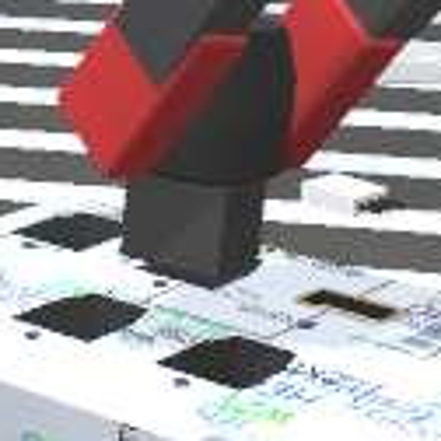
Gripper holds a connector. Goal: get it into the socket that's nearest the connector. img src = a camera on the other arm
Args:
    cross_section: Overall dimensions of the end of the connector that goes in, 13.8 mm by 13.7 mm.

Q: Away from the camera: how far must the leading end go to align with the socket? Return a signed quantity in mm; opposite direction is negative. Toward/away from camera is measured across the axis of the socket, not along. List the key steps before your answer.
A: Leading end at (196, 259), socket at (232, 360)
Gap along the axis ≈ 12.6 mm
Pushed straight in, it lands at (197, 356)
Its miss has a component of 4.1 px further from the camera
Scale that way ≈ 3.02 px/mm
Offset = 4.1 / 3.02 = 1.4 mm
Answer: -1.4
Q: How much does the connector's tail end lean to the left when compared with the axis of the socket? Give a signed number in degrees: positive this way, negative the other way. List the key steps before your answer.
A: Leading end at (196, 259)
20 mm back along its center line: (214, 93)
If it were straight, that would be at (196, 95)
The difference has a component of 18.7 px to the right
At about 8.53 px/mm, that's 18.7 / 8.53 = 2.2 mm
Its tail end leans asin(2.2 / 20) = 6° that way, so its leading end points to the left
Answer: -6
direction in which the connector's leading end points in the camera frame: [-0.12, 0.91, 0.39]
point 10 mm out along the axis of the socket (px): (233, 283)
